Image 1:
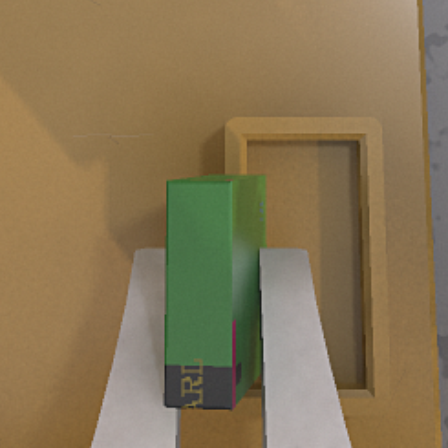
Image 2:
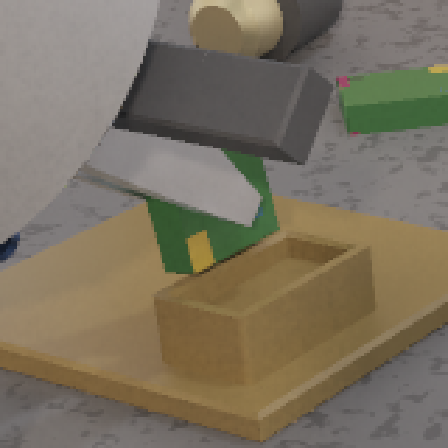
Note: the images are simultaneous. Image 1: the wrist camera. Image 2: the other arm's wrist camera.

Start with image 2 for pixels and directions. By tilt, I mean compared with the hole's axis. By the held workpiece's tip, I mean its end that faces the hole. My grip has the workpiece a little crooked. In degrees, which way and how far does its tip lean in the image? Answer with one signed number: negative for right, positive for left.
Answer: -7°
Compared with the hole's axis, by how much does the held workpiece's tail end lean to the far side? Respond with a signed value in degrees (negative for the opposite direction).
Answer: +7
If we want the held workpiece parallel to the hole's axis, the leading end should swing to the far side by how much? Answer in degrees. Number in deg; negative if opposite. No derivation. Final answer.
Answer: +7
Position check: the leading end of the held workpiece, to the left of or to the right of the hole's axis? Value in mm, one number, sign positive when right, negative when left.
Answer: -5.2
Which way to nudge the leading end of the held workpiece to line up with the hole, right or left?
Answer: Right
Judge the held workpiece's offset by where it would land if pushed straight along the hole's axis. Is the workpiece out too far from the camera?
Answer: Yes
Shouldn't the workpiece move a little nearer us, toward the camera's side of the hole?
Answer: Yes
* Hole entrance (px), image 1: [305, 262]
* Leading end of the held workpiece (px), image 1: [238, 267]
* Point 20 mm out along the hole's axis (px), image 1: [320, 283]
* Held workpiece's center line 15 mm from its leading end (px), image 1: [214, 282]
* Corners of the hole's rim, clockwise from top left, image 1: [246, 140], [360, 140], [367, 390], [248, 390]
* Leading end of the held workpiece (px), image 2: [223, 251]
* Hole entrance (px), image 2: [264, 269]
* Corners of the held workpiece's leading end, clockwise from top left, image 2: [165, 273], [250, 229], [280, 230], [195, 275]
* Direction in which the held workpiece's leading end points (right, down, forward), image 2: [0.18, 0.92, 0.36]
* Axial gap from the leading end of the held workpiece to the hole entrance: 1.5 mm
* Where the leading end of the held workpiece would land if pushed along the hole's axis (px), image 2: [225, 261]
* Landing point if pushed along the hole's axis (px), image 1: [238, 265]
